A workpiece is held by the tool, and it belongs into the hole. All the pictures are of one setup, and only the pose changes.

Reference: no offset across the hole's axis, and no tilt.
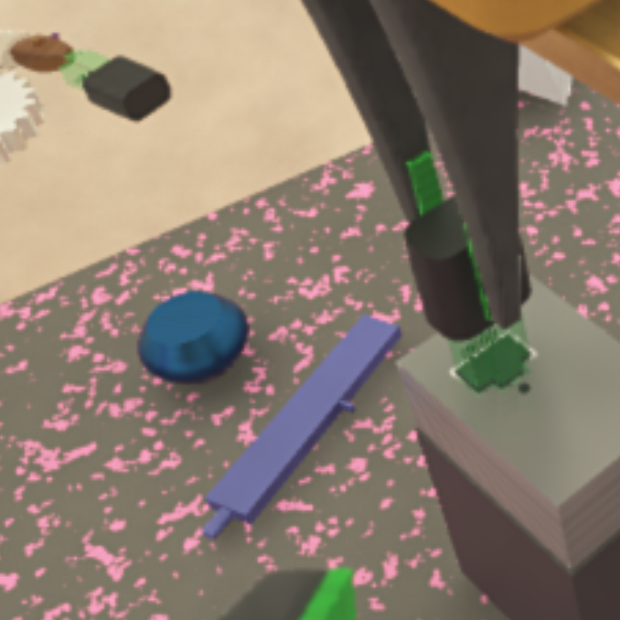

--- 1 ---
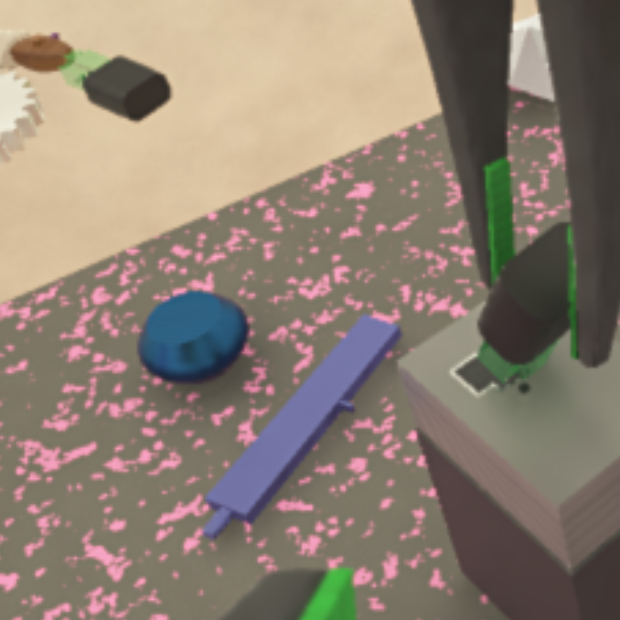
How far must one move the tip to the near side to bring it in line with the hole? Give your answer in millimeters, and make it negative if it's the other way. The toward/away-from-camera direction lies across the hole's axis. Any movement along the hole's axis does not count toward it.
-1.4
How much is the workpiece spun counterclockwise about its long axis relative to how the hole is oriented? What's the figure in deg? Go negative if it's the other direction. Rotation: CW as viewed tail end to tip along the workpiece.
5
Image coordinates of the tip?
(513, 350)
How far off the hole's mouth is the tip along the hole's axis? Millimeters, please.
3.6 mm
